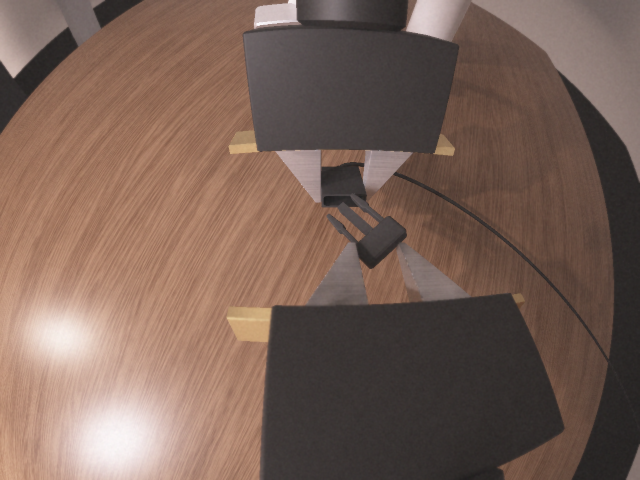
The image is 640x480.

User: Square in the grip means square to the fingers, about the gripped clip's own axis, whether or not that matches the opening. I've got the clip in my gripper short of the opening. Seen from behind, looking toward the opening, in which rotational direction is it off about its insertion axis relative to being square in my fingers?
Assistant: Counter-clockwise

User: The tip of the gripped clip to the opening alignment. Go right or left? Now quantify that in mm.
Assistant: right, 2.4 mm

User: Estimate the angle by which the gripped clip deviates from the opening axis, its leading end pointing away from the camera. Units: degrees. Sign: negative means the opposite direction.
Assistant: -8
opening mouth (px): (344, 200)
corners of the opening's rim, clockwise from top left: (323, 196), (364, 195), (363, 205), (323, 205)

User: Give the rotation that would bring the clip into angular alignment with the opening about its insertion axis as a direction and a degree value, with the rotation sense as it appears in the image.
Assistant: clockwise 26 deg

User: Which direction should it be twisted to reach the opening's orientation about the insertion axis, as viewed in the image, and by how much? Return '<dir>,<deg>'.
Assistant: clockwise,26
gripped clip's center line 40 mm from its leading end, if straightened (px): (347, 255)
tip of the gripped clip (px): (341, 206)
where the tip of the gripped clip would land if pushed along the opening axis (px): (340, 200)

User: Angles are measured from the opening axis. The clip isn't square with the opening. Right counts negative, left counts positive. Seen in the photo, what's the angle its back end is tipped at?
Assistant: -31°
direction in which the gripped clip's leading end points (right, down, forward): [-0.55, -0.60, 0.57]
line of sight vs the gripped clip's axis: 53°
